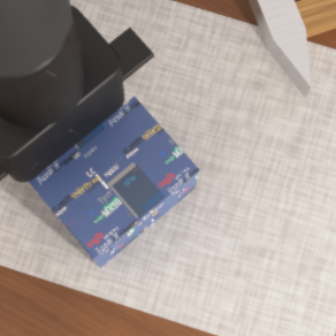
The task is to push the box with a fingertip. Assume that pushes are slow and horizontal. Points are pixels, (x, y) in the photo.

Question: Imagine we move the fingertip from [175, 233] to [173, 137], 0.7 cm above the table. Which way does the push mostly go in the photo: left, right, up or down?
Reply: up

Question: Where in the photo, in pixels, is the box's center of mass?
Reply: [116, 185]

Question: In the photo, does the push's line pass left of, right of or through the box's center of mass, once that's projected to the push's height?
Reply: Right of it

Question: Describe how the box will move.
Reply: It slides, and turns counterclockwise by about 35° (seen from above).
